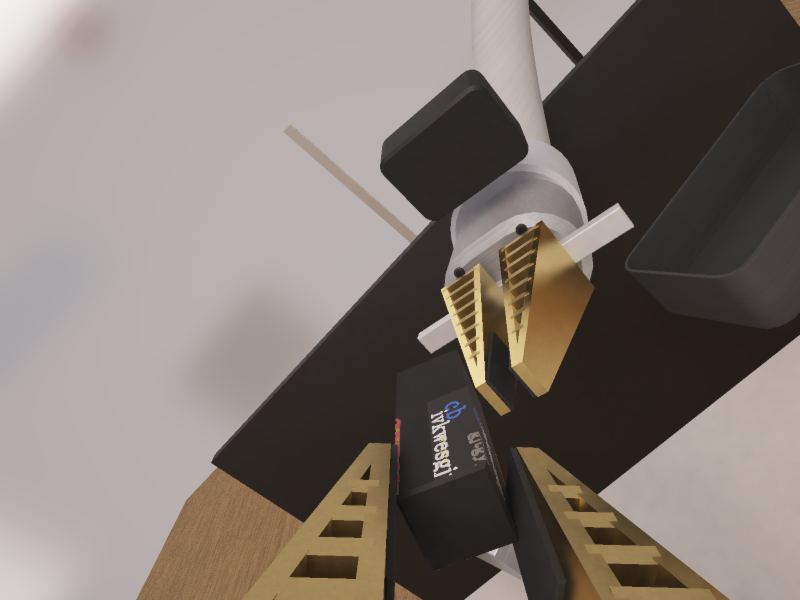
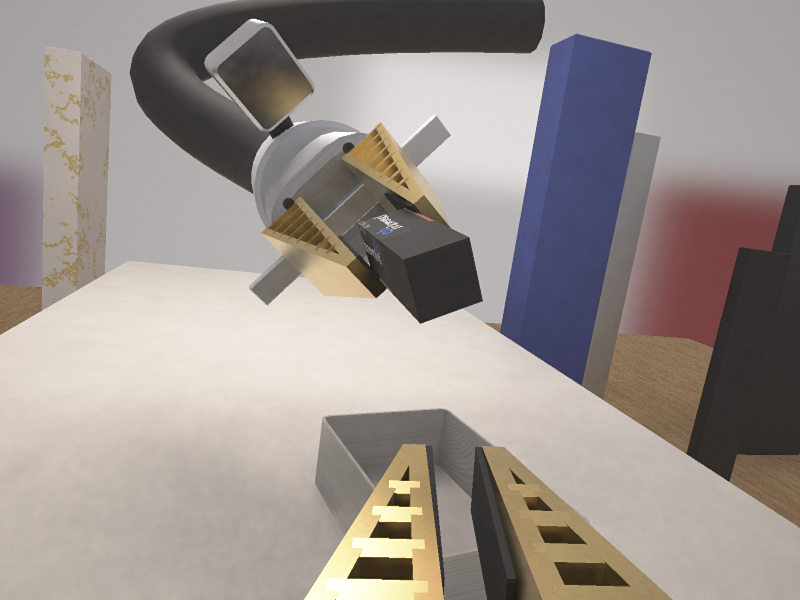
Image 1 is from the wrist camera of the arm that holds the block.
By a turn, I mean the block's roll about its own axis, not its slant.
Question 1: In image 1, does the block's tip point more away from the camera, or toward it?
away
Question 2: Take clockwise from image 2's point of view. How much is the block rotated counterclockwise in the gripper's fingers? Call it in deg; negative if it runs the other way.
-25
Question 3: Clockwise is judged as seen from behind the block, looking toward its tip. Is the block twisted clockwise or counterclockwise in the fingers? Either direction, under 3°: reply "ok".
counterclockwise
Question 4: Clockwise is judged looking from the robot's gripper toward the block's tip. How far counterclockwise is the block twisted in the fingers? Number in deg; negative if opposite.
25
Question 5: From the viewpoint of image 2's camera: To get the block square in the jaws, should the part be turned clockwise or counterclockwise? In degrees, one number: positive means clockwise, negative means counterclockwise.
-25
